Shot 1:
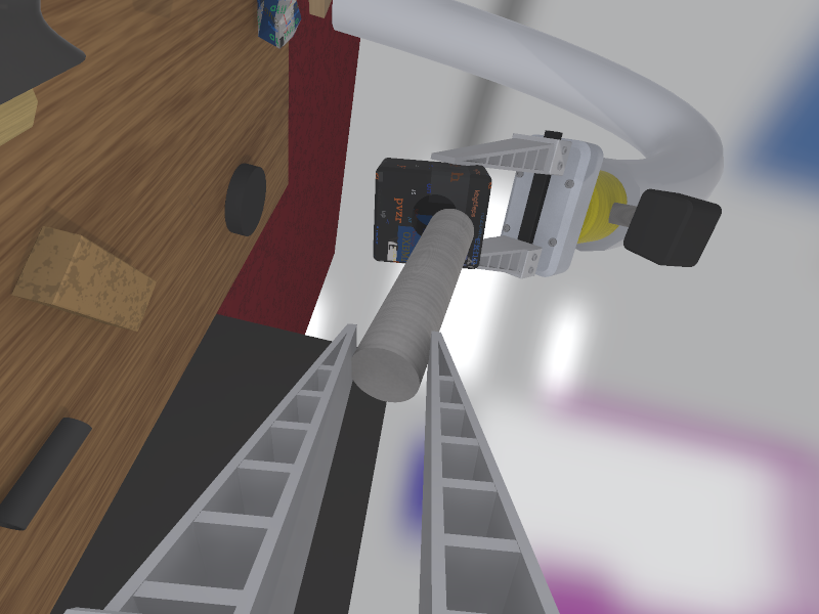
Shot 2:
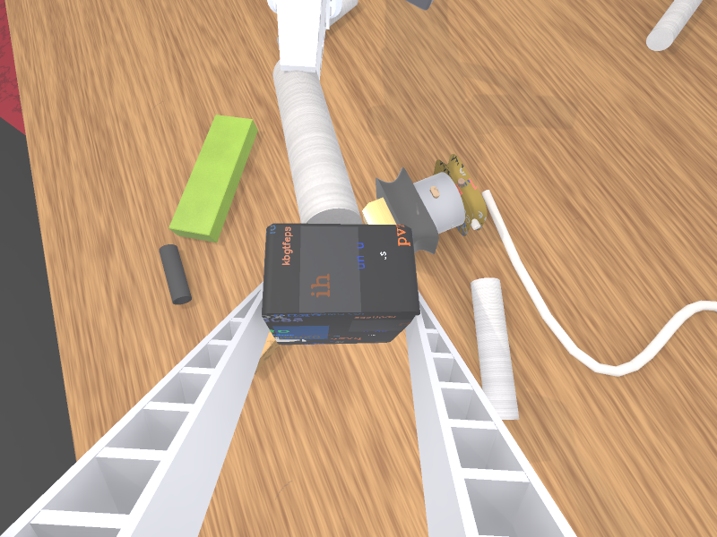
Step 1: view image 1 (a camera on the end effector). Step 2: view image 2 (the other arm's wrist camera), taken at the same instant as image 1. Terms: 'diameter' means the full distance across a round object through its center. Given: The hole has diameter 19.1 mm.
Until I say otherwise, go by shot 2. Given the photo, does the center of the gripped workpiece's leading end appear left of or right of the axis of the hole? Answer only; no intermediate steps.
Left

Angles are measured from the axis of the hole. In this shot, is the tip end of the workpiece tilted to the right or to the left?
It's tilted to the right.

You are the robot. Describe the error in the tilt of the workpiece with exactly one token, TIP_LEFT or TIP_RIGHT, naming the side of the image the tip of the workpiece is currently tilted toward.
TIP_RIGHT

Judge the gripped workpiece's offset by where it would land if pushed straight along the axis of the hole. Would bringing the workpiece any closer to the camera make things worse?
Yes

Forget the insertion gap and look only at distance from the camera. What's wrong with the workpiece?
Too close to the camera.

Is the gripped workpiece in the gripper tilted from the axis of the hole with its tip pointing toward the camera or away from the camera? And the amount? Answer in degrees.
12° toward

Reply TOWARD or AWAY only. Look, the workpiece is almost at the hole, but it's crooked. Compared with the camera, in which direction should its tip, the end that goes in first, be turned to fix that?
AWAY

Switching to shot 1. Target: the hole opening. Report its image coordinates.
(434, 218)

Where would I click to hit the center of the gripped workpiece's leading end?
(451, 230)

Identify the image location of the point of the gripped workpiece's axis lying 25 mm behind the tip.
(437, 260)

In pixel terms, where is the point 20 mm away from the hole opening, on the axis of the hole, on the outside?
(434, 232)

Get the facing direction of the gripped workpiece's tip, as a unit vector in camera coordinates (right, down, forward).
[0.27, -0.57, 0.77]

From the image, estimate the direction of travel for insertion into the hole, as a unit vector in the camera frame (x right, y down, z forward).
[0.05, -0.46, 0.89]

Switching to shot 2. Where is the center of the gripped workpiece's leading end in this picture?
(333, 229)

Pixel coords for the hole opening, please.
(342, 252)

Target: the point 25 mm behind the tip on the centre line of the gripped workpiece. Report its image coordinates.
(319, 172)

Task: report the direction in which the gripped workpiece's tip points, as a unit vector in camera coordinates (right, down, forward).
[0.23, 0.82, -0.52]

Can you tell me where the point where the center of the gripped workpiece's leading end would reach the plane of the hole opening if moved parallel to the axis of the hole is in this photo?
(333, 243)

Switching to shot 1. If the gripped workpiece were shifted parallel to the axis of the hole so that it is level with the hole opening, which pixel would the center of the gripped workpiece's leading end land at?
(450, 226)
